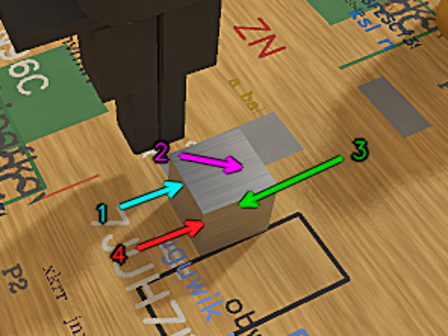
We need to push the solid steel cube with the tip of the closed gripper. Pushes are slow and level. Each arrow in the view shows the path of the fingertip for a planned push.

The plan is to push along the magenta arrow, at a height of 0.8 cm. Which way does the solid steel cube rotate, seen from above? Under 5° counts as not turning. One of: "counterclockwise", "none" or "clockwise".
clockwise
